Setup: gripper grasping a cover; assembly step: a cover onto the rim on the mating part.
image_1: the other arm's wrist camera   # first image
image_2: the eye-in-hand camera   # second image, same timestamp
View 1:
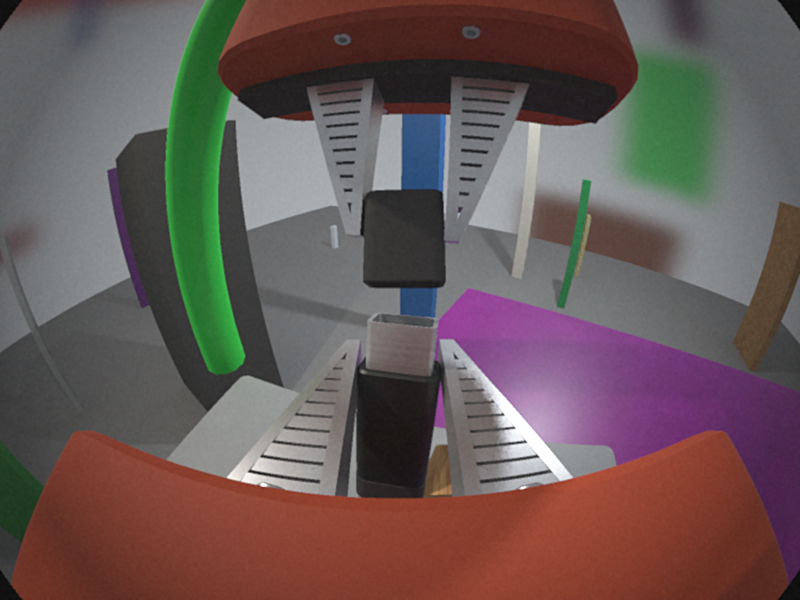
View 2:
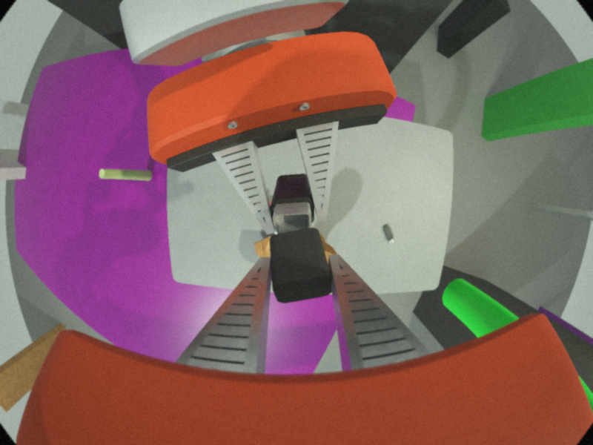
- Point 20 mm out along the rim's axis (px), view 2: (292, 248)
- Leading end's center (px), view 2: (295, 242)
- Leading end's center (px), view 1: (404, 285)
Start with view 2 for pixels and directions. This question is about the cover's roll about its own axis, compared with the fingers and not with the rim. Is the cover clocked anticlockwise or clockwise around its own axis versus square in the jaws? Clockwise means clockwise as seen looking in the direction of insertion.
Anticlockwise
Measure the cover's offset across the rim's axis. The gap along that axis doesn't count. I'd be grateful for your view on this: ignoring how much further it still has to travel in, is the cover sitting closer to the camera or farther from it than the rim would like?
farther
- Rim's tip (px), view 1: (404, 319)
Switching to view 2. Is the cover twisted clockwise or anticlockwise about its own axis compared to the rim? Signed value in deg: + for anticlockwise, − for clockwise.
5
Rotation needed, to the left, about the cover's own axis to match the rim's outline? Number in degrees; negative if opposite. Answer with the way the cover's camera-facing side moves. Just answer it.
-5
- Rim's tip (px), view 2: (292, 224)
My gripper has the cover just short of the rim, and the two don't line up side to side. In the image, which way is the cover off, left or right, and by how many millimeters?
Right, 1.4 mm
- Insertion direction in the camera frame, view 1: [-0.07, 0.98, 0.18]
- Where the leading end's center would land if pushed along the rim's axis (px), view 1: (402, 315)
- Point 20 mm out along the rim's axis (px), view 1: (409, 244)
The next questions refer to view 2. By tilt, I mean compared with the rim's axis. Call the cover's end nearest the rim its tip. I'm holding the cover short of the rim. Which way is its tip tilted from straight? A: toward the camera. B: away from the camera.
A
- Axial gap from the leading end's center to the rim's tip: 0.0088 m
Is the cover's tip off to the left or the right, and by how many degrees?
The left, 7°
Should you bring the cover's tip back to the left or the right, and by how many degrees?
The right, 7°
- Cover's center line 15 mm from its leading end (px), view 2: (299, 269)
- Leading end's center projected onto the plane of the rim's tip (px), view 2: (295, 232)
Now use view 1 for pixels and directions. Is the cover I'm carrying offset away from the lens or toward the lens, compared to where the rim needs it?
It's offset away from the lens.
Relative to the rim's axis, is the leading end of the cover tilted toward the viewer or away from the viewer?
Toward
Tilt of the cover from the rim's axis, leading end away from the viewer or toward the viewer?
Toward
